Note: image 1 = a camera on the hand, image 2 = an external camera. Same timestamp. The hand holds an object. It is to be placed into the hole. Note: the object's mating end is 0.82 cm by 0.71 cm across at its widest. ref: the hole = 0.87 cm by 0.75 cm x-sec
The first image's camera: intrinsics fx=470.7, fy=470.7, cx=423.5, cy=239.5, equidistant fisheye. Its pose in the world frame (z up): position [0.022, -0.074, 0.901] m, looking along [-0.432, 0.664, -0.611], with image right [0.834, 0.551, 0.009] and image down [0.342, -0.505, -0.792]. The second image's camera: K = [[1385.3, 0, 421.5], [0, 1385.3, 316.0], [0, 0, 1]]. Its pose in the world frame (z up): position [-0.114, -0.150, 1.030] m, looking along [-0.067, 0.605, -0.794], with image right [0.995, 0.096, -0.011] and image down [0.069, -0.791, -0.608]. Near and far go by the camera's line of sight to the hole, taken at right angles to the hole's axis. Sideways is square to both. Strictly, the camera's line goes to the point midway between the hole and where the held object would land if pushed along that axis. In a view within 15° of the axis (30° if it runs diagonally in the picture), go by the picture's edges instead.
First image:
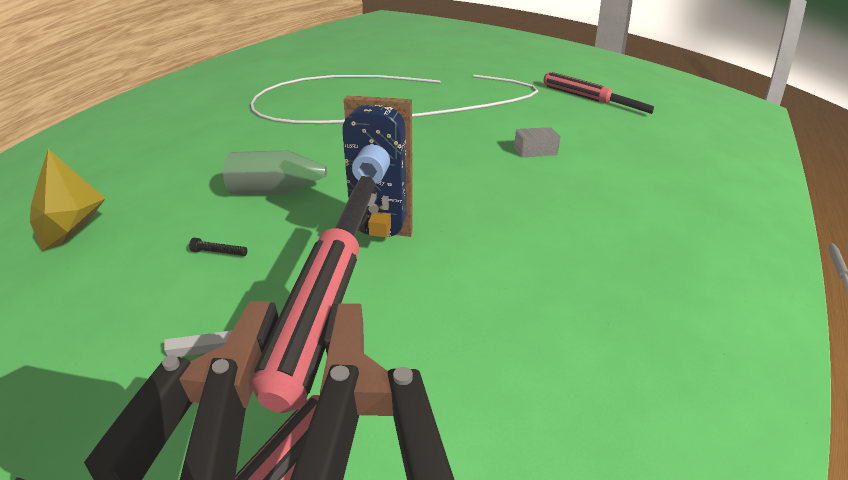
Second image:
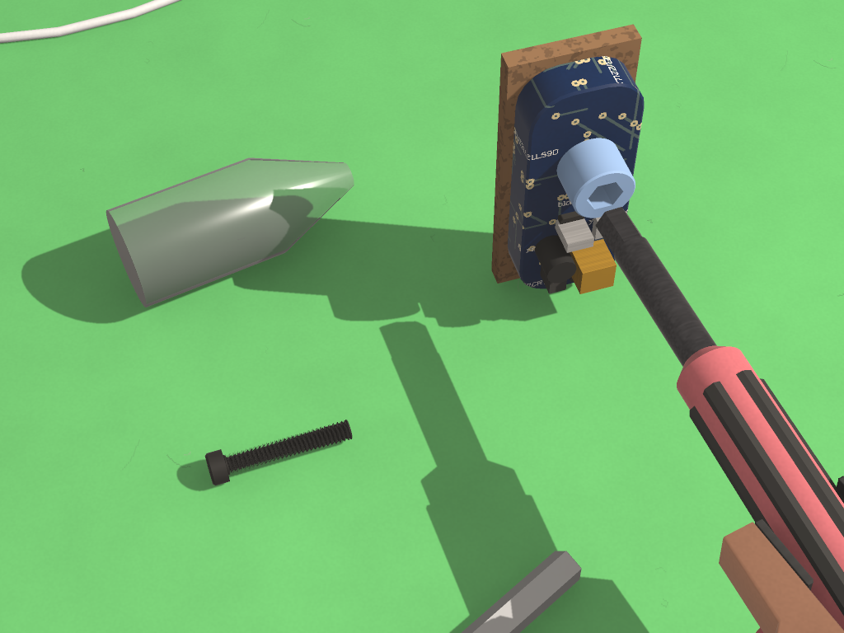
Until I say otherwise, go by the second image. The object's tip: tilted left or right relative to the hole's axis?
Left
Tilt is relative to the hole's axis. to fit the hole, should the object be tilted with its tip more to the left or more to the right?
right
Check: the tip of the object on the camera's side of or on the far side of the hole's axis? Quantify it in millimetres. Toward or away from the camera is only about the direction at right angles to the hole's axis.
Far side, 4.0 mm
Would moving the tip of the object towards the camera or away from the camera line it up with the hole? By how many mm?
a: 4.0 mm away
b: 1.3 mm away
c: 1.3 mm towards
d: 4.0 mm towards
d
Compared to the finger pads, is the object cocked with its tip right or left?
Right
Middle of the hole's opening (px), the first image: (367, 170)
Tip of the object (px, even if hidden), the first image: (366, 182)
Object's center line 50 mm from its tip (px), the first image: (335, 253)
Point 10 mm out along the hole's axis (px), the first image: (360, 182)
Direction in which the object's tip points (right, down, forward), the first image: [0.12, -0.58, 0.80]
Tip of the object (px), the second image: (610, 218)
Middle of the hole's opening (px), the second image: (605, 195)
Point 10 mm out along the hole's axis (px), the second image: (622, 228)
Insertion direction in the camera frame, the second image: [-0.29, -0.76, 0.58]
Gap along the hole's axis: 3.4 mm
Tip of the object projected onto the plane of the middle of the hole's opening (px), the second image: (605, 208)
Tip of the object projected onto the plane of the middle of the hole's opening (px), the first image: (369, 179)
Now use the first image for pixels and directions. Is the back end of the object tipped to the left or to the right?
right
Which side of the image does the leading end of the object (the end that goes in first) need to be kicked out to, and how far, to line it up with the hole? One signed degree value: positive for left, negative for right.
-3°
